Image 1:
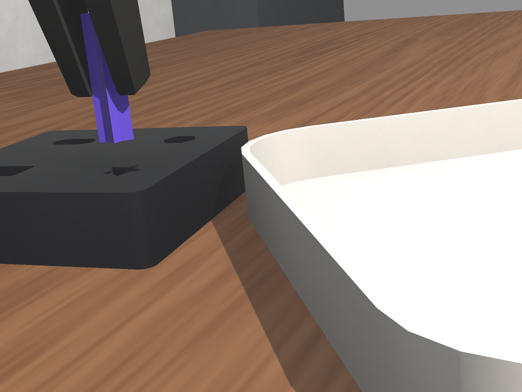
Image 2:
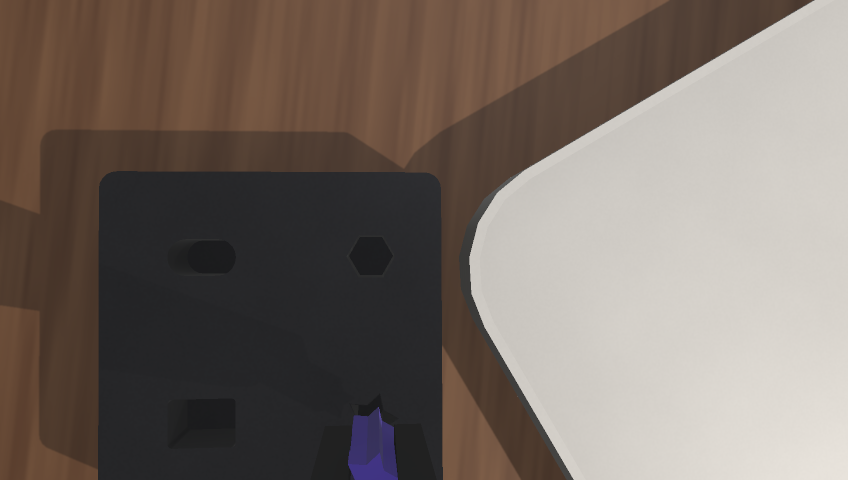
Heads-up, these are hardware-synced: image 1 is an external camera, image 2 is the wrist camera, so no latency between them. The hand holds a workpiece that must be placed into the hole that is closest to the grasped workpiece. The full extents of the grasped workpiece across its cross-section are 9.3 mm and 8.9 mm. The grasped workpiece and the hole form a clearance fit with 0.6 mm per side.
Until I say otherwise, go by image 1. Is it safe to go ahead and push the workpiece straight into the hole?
Yes. It's lined up and straight, so push it straight in.
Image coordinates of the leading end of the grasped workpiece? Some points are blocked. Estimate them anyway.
x=117, y=139
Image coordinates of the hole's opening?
x=121, y=170
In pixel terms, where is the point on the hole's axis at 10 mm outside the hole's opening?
x=116, y=134
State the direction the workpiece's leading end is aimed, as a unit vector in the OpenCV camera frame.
[0.09, 0.96, 0.27]
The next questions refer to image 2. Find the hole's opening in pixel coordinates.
x=371, y=419
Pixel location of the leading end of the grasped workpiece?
x=371, y=427
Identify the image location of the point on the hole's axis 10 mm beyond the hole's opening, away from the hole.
x=371, y=430
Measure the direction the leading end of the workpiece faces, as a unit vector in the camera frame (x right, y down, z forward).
[-0.07, 0.02, 1.00]
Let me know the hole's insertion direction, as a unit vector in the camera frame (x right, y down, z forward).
[-0.08, 0.02, 1.00]
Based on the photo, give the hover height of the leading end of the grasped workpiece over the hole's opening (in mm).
8.4
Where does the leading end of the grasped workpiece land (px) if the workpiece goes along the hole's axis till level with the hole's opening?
x=371, y=418
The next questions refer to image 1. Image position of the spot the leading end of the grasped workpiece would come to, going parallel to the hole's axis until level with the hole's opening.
x=122, y=170
